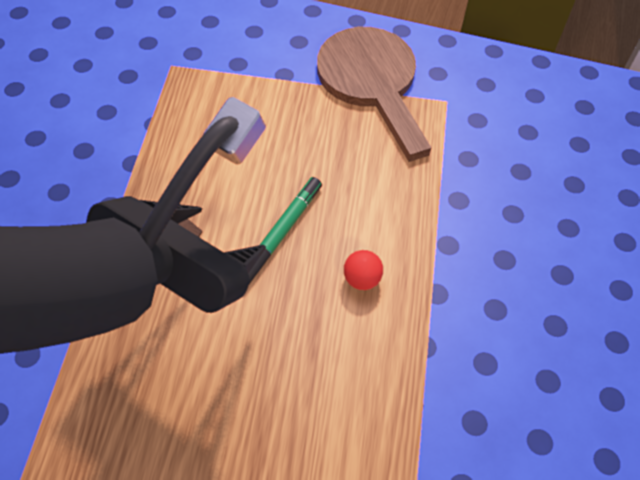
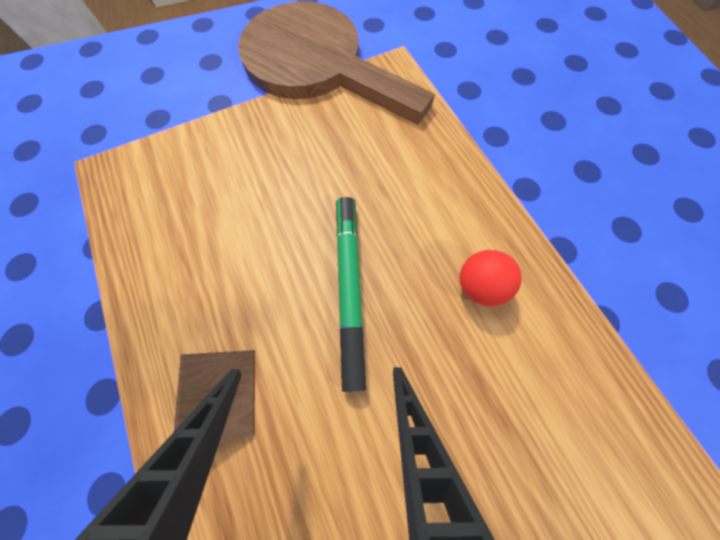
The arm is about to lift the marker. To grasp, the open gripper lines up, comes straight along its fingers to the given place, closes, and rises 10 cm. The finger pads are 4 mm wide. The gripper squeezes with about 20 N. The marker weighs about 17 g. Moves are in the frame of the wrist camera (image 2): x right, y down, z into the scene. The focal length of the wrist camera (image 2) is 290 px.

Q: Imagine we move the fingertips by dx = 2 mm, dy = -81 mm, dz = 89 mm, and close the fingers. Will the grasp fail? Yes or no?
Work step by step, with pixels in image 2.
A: Open fingertips: (291, 222) and (381, 221)
Their height above the table: 15 mm
Way in: clear.
The fingers overlap it by 3 mm from their tips.
They meet a corner or a slope.
That's too steep for friction to hold.
Answer: Yes

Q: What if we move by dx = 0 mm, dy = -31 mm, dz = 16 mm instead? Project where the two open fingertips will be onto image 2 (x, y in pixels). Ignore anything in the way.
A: (253, 298) and (389, 297)

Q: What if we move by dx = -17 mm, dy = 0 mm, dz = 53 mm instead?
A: (248, 342) and (356, 341)

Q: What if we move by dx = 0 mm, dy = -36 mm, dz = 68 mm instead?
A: (281, 283) and (381, 282)

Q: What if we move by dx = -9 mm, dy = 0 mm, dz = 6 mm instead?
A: (226, 367) and (372, 366)
